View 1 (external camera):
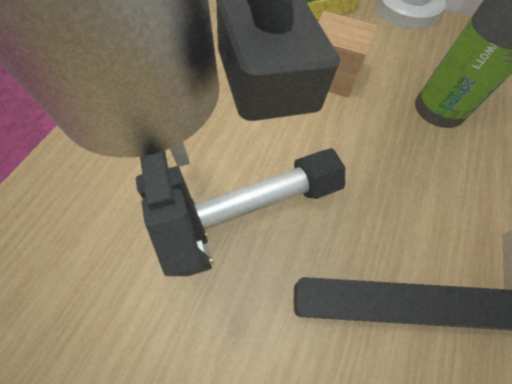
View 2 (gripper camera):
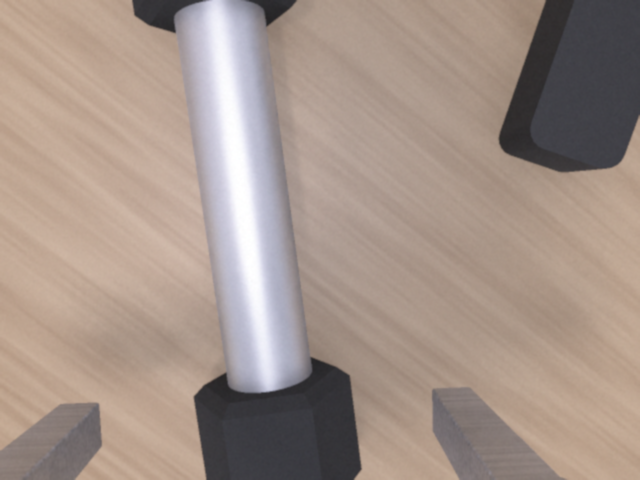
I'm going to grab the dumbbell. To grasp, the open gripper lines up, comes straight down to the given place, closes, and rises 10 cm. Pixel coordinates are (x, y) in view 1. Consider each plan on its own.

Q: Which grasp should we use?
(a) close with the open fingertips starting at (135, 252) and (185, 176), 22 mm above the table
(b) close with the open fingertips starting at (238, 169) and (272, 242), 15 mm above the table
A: (b)
